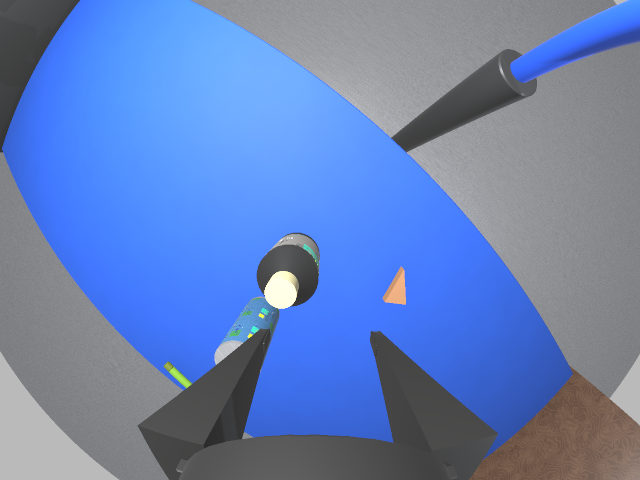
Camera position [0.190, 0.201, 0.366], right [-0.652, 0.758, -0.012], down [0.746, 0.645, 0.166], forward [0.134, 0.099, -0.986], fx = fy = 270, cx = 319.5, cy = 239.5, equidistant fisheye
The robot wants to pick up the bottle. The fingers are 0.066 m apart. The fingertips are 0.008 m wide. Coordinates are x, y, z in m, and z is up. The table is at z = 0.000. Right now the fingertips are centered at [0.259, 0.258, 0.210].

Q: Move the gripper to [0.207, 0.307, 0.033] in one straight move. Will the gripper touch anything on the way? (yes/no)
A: no

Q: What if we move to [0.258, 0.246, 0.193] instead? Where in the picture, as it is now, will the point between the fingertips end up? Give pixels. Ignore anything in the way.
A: [308, 313]

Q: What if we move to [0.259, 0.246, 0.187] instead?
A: [307, 310]

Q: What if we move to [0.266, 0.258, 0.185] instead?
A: [314, 325]

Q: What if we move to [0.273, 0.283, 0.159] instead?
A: [332, 333]

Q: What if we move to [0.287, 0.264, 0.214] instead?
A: [300, 368]

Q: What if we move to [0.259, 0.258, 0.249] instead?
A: [319, 372]

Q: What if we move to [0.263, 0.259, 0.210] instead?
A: [318, 340]

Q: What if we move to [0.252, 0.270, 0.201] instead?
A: [339, 332]
